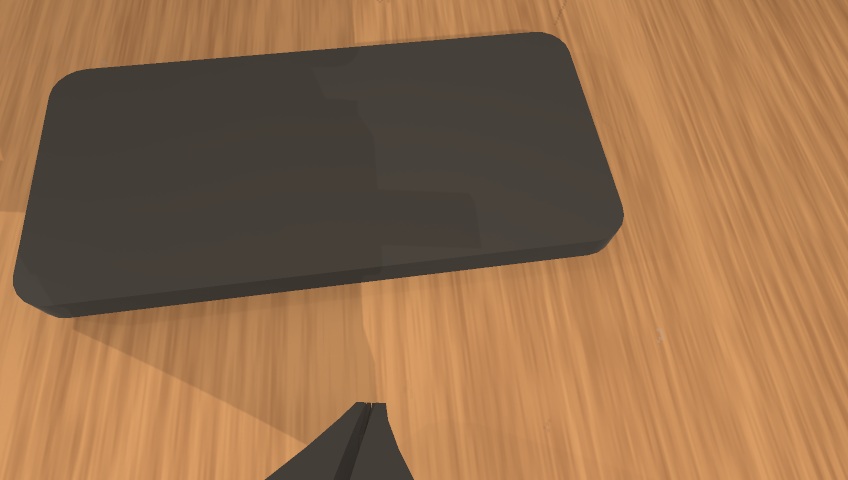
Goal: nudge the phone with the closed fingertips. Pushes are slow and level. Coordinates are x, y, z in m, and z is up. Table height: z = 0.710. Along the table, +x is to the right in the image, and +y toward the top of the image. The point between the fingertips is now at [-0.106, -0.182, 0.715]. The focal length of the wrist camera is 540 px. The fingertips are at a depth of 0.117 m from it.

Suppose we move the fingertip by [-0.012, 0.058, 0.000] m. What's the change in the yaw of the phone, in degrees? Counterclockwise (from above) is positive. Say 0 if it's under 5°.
0
